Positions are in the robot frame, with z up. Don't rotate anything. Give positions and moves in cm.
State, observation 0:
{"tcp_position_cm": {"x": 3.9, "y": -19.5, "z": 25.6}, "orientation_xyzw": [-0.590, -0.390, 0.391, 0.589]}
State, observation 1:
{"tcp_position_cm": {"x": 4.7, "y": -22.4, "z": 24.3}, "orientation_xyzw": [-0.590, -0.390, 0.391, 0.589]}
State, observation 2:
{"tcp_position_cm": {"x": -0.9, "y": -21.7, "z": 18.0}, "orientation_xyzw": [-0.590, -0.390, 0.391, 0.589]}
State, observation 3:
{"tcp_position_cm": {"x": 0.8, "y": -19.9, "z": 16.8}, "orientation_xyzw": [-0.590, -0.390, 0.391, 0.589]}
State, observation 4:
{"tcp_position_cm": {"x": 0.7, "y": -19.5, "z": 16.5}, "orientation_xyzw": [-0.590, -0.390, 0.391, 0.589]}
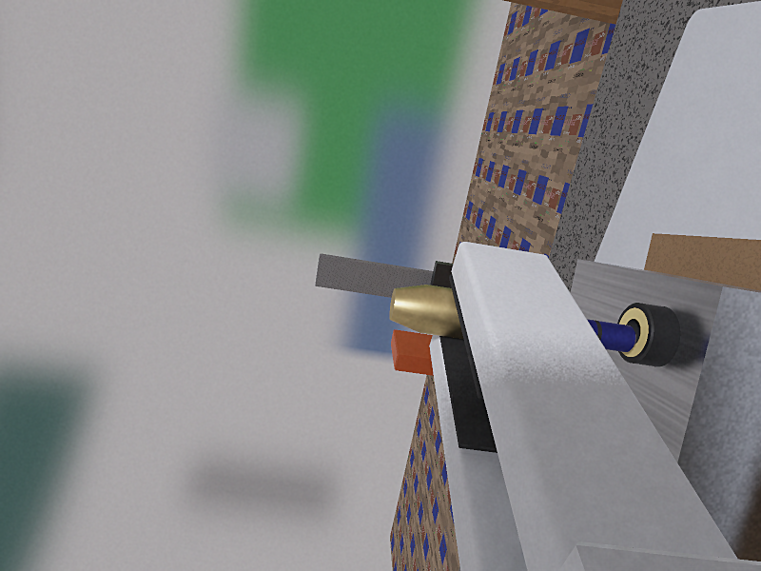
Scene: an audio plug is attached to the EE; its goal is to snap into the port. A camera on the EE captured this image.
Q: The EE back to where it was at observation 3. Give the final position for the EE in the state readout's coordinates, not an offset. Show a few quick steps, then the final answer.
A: Now at {"x": 0.7, "y": -19.5, "z": 16.5}
Move by {"x": 0.1, "y": -0.4, "z": 0.3}
x: 0.7 + 0.1 = 0.8
y: -19.5 - 0.4 = -19.9
z: 16.5 + 0.3 = 16.8
Answer: {"x": 0.8, "y": -19.9, "z": 16.8}
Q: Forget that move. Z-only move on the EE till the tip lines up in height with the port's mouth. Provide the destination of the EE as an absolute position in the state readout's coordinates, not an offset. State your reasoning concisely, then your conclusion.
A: Now at {"x": 0.7, "y": -19.5, "z": 16.5}
Move by {"x": 0.0, "y": 0.0, "z": -0.2}
x: 0.7 + 0.0 = 0.7
y: -19.5 + 0.0 = -19.5
z: 16.5 - 0.2 = 16.3
Answer: {"x": 0.7, "y": -19.5, "z": 16.3}
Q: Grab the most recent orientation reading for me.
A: [-0.590, -0.390, 0.391, 0.589]
